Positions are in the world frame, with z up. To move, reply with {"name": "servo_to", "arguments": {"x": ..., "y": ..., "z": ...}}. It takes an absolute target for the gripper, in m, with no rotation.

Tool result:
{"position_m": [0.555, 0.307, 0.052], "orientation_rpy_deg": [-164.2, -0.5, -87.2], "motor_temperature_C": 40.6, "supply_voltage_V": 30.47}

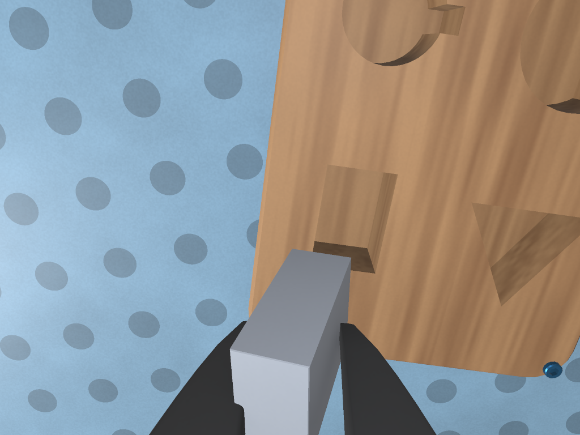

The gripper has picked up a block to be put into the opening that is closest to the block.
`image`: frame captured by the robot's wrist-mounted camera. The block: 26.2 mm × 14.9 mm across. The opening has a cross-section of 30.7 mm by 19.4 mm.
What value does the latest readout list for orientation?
[-164.2, -0.5, -87.2]
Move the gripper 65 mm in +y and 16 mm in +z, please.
{"name": "servo_to", "arguments": {"x": 0.555, "y": 0.372, "z": 0.068}}
